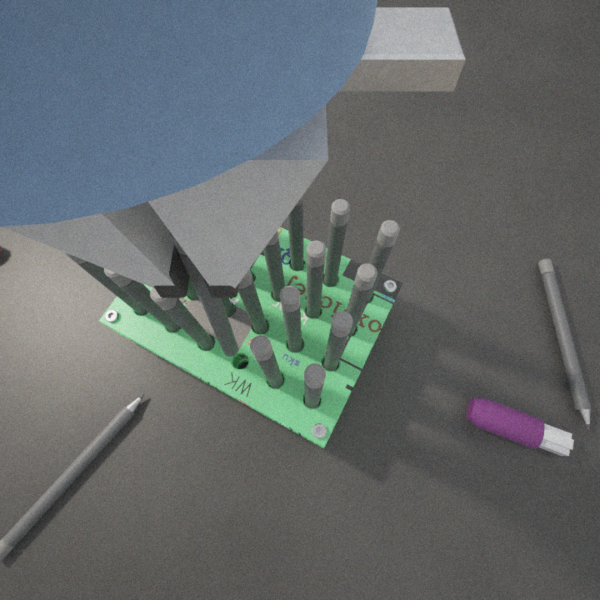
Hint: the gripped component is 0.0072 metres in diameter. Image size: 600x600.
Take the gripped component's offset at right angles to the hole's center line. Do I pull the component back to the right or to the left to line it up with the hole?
right
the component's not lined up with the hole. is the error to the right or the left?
to the left
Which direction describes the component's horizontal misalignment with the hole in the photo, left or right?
Left
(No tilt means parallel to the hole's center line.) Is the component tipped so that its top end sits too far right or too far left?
right
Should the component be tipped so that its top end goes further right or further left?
left
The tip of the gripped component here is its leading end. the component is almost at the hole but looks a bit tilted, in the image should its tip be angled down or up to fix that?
its tip should be angled up.
